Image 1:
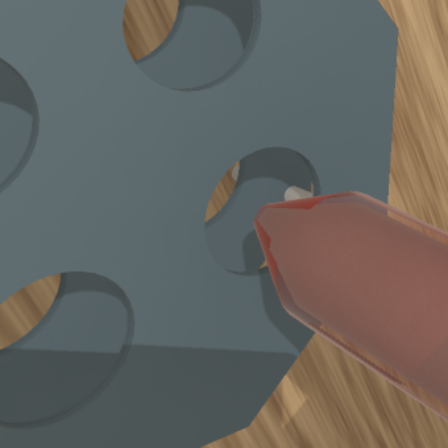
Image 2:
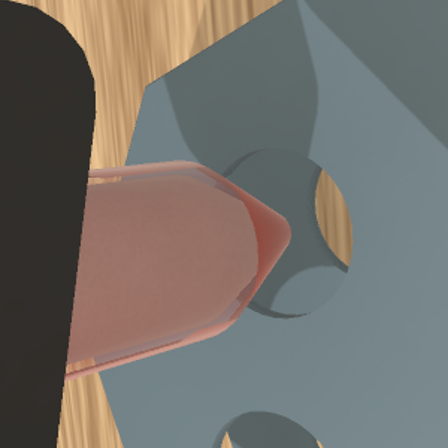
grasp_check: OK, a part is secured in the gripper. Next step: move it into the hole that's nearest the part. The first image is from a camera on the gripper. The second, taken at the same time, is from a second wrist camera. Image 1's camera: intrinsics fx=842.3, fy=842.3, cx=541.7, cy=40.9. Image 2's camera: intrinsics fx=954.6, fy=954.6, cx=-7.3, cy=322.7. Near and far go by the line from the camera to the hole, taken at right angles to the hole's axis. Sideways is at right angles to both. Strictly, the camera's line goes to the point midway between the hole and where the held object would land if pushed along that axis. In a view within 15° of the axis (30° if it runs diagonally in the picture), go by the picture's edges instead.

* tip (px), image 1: (267, 218)
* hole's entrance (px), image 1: (266, 211)
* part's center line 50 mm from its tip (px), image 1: (412, 300)
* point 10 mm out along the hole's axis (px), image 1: (291, 222)
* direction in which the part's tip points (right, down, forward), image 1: [-0.76, -0.19, 0.62]
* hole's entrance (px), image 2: (273, 234)
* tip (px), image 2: (272, 233)
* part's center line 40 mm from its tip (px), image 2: (119, 264)
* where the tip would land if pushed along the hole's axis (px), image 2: (279, 231)
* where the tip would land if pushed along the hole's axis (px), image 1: (263, 216)

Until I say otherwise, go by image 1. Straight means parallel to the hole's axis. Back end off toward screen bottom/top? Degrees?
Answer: Toward screen bottom, 2.9°

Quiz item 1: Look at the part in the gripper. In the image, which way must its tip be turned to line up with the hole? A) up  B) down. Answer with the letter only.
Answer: B
